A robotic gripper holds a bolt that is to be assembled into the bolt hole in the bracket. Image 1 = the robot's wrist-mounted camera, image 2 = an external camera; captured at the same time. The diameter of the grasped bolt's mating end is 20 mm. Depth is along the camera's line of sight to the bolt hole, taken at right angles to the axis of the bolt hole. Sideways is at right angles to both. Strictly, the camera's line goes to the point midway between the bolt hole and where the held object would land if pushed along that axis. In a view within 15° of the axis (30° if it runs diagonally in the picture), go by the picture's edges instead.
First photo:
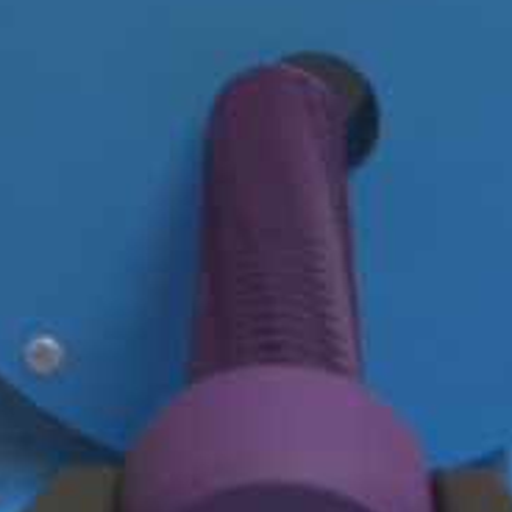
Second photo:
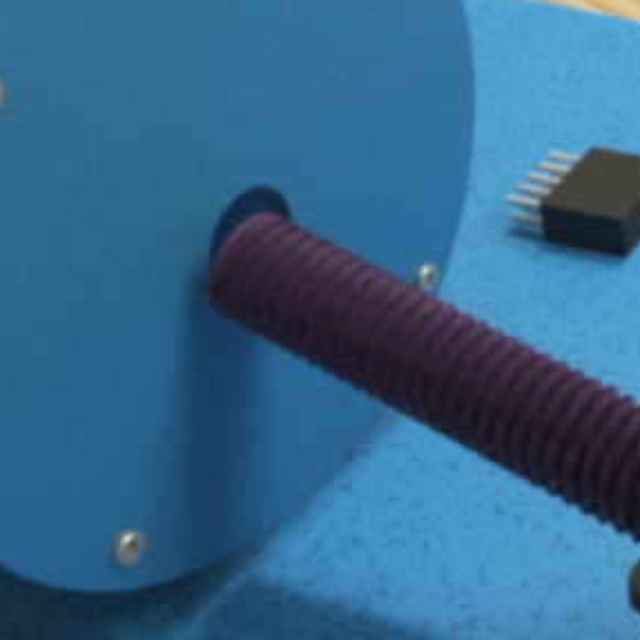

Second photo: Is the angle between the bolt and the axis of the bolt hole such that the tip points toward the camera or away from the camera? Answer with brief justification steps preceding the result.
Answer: If it were straight, the bolt would be seen about 49° from end-on
It's seen about 59° from end-on
Its back end leans 59 - 49 = 10° away from the camera, so its tip points toward the camera
Final answer: Toward

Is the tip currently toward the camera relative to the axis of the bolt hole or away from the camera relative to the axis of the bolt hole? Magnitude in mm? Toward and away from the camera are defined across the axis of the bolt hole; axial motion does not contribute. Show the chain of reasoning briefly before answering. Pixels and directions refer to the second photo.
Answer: Tip at x=245, y=262, bolt hole at x=251, y=241
Gap along the axis ≈ 3.6 mm
Pushed straight in, it lands at x=229, y=257
Its miss has a component of 14.7 px toward the camera
Scale that way ≈ 3.78 px/mm
Offset = 14.7 / 3.78 = 3.9 mm
Final answer: Toward, 3.9 mm

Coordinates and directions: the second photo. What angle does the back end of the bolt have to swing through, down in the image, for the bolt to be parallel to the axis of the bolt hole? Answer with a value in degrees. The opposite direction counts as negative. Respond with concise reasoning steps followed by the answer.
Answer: Tip at x=245, y=262
50 mm back along its center line: x=476, y=384
If it were straight, that would be at x=472, y=335
The difference has a component of 47.0 px down in the image
At about 6.35 px/mm, that's 47.0 / 6.35 = 7.4 mm
Its back end leans asin(7.4 / 50) = 9° that way, so its tip points up in the image
Final answer: -9
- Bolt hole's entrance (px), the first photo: x=311, y=121
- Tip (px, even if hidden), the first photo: x=274, y=125
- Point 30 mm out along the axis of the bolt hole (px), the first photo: x=315, y=166
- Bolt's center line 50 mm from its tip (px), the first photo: x=274, y=293
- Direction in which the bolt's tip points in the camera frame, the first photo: [0.00, -0.58, 0.81]
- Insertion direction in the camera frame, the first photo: [0.00, -0.40, 0.92]
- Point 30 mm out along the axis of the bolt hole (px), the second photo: x=380, y=281
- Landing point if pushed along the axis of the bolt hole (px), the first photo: x=274, y=120
